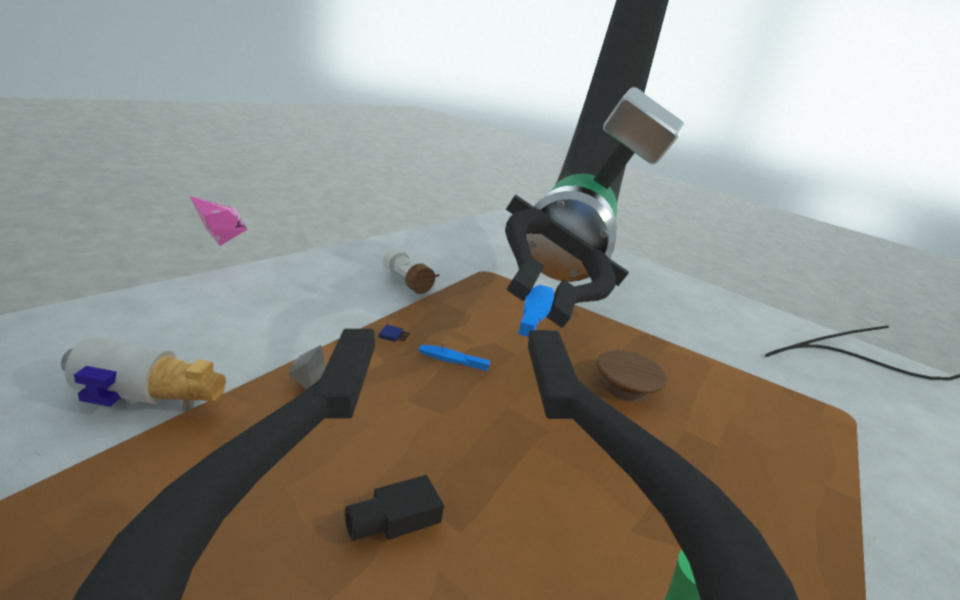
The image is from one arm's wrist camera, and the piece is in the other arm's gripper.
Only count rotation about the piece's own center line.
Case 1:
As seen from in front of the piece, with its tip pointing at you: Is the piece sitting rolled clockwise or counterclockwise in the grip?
counterclockwise
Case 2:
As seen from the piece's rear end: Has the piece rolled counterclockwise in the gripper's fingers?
no
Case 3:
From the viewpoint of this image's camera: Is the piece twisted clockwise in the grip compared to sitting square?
no
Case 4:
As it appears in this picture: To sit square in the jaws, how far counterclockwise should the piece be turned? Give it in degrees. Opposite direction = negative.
-22
